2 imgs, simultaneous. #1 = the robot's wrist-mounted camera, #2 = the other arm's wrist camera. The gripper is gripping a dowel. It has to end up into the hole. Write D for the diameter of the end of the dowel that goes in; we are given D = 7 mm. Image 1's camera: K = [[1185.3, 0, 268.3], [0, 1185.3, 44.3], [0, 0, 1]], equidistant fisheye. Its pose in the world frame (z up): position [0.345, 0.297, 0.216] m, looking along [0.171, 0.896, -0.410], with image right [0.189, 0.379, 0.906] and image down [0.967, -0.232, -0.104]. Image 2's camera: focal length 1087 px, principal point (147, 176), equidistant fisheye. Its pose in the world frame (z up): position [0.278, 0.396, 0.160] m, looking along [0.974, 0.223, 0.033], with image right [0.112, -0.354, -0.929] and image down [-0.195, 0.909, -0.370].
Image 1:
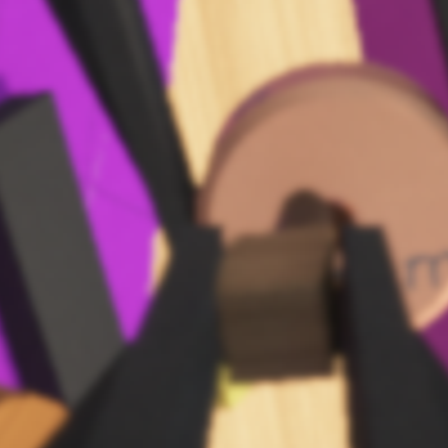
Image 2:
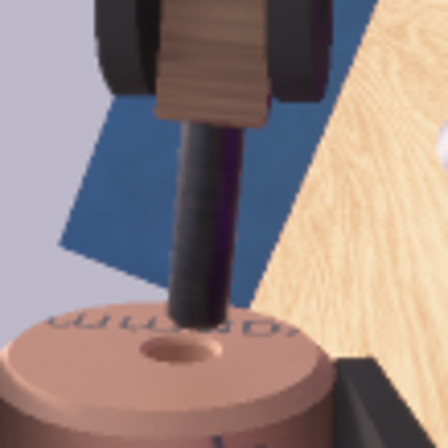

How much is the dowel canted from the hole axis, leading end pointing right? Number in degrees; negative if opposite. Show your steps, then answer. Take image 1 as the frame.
Leading end at (305, 211)
30 mm back along its center line: (284, 295)
If it were straight, that would be at (306, 295)
The difference has a component of 21.7 px left
At about 8.96 px/mm, that's 21.7 / 8.96 = 2.4 mm
Its rear end leans asin(2.4 / 30) = 5° that way, so its leading end points right
Final answer: +5
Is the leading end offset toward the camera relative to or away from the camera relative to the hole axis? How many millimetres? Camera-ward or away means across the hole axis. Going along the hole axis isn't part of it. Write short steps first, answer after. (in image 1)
Image 1: leading end at (305, 211), hole at (326, 229)
Image 2: leading end at (196, 322), hole at (180, 348)
Let g be the gap along the axis, d the offset away from image 1's camera, and s the offset to the right in image 1
s ≈ -2.9 mm
In image 1 it looks -2.7 mm out along the axis: 0.33 g + 0.94 d + 0.02 s = -2.7
In image 2 it looks 3.0 mm out along the axis: 0.94 g + 0.34 d + 0.08 s = 3.0
Solving: g = 5.1 mm, d = -4.6 mm
Final answer: Toward, 4.6 mm
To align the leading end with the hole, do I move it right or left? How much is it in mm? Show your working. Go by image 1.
Leading end at (305, 211), hole at (326, 229)
Gap along the axis ≈ 5.0 mm
Pushed straight in, it lands at (305, 199)
Its miss has a component of 20.4 px left
Scale that way ≈ 7.13 px/mm
Offset = 20.4 / 7.13 = 2.9 mm
Final answer: Right, 2.9 mm
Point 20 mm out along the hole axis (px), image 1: (330, 282)
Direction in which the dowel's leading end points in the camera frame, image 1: [0.11, -0.18, 0.98]
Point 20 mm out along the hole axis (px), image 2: (181, 183)
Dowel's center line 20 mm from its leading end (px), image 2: (211, 149)
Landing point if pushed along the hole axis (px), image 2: (196, 363)
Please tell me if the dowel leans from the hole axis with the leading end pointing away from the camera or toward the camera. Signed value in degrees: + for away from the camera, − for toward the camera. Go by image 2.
+1
